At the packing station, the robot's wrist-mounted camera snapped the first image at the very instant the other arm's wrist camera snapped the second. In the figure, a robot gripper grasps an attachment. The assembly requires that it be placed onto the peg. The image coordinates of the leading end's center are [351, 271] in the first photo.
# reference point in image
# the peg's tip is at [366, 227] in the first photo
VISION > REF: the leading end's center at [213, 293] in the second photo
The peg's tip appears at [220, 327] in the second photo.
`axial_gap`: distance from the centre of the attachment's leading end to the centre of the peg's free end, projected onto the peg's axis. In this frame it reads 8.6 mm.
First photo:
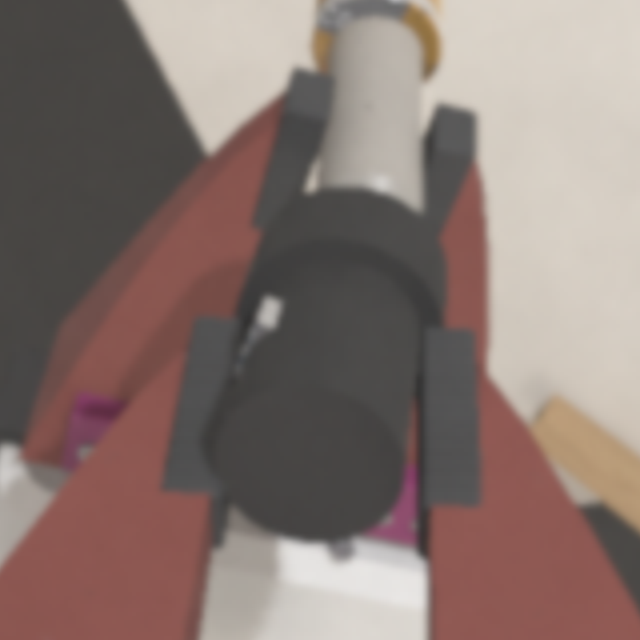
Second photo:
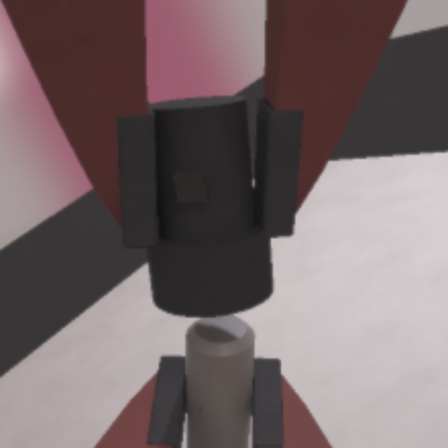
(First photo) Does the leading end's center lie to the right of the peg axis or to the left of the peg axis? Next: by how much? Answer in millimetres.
left, 2 mm

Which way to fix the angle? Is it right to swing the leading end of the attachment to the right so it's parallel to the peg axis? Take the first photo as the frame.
no

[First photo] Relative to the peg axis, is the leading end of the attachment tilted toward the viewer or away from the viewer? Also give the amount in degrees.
away, 12 degrees

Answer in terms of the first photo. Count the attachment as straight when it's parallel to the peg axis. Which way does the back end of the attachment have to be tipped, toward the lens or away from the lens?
Away from the lens

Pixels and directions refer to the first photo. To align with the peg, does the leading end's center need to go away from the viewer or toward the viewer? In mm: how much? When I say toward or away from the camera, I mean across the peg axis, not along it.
0 mm

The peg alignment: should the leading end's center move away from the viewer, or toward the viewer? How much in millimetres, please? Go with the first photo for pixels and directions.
0 mm
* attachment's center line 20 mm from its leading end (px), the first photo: [331, 362]
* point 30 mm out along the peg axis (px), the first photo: [357, 401]
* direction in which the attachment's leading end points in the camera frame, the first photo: [0.10, -0.37, 0.92]
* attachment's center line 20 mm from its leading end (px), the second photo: [204, 197]
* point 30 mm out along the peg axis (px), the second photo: [223, 195]
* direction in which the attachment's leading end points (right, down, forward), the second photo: [0.08, 0.95, 0.30]
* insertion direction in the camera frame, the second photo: [-0.04, 0.88, 0.47]
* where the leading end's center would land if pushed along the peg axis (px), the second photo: [212, 328]
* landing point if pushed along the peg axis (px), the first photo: [353, 227]
